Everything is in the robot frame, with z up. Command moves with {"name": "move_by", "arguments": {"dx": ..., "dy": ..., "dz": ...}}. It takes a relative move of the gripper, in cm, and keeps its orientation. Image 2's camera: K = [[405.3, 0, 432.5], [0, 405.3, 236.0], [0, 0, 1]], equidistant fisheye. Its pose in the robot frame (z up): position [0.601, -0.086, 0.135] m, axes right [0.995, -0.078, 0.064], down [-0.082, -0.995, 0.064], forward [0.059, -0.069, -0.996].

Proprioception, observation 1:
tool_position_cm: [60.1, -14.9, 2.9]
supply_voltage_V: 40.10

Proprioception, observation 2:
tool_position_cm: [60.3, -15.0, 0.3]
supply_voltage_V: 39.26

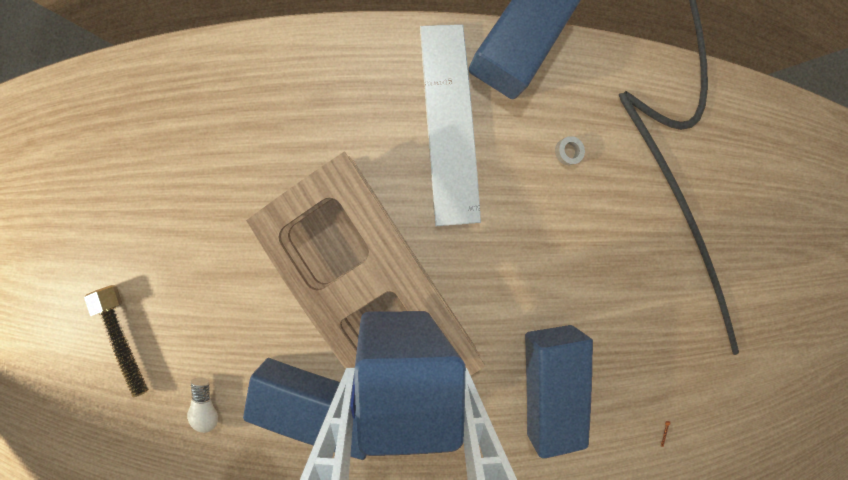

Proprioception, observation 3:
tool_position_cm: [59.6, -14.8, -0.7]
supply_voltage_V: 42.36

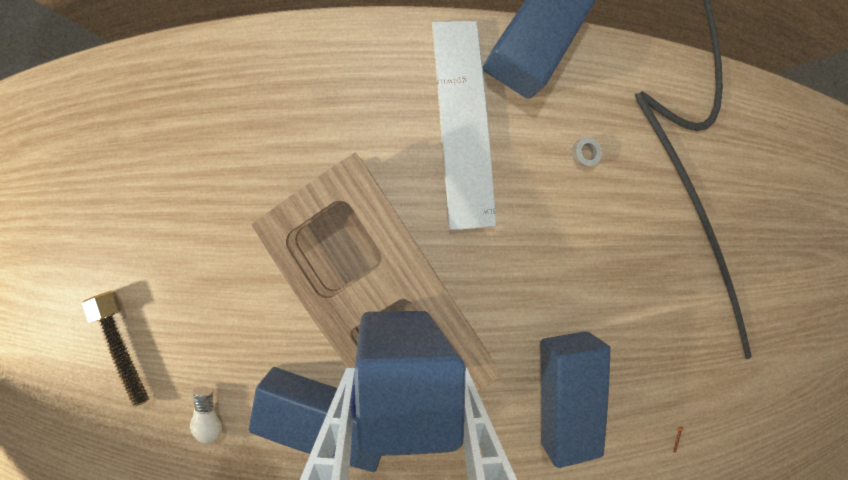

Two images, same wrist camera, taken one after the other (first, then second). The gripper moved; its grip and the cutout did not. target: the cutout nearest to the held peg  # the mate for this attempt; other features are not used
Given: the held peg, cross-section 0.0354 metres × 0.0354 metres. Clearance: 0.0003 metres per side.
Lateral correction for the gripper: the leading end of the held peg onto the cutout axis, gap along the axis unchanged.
{"name": "move_by", "arguments": {"dx": 0.0, "dy": 0.0, "dz": 0.0}}
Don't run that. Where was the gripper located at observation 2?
[60.3, -15.0, 0.3]
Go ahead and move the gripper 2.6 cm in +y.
{"name": "move_by", "arguments": {"dx": 0.0, "dy": 2.6, "dz": 0.0}}
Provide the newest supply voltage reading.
42.36 V
